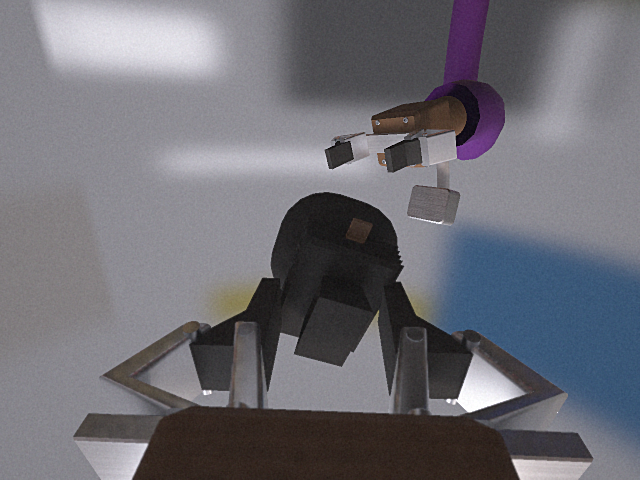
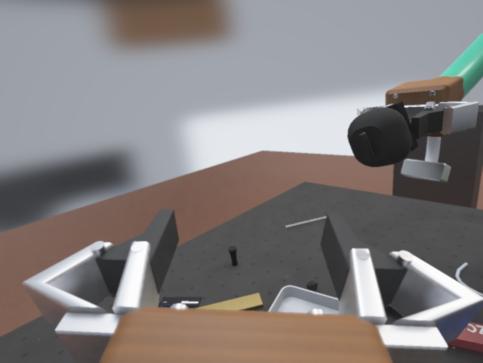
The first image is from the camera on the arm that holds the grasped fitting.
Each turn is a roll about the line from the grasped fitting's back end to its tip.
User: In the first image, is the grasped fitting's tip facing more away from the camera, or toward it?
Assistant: away
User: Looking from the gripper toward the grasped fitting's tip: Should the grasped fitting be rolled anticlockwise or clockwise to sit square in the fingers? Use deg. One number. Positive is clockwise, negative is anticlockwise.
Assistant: -19
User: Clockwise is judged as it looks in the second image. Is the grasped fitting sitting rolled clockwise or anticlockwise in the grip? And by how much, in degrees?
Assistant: anticlockwise, 19°
